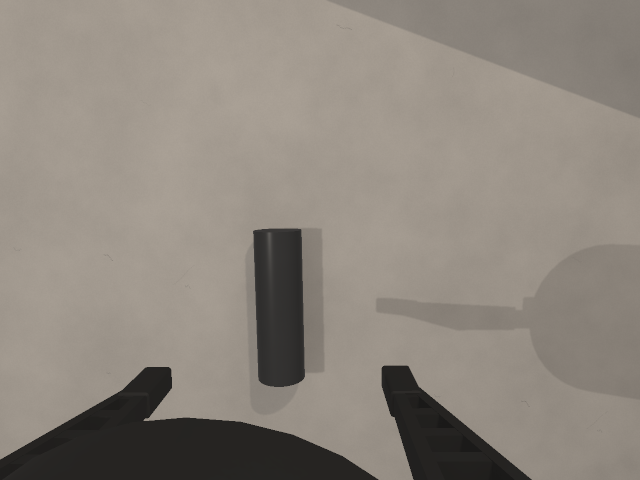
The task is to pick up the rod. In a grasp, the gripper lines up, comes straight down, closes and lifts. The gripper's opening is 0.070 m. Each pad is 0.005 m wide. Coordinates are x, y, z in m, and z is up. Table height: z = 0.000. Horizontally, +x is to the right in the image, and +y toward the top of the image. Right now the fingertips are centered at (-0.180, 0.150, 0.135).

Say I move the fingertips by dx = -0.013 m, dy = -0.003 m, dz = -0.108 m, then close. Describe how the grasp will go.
It slips out as the fingers close.

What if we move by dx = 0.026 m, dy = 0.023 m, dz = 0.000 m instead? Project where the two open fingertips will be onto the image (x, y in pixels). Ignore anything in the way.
(247, 311) and (460, 309)

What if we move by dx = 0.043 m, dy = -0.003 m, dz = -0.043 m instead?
(305, 342) and (466, 341)

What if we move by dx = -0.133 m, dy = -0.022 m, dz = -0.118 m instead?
(25, 330) and (138, 329)

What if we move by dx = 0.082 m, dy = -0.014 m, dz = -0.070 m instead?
(386, 345) and (526, 344)
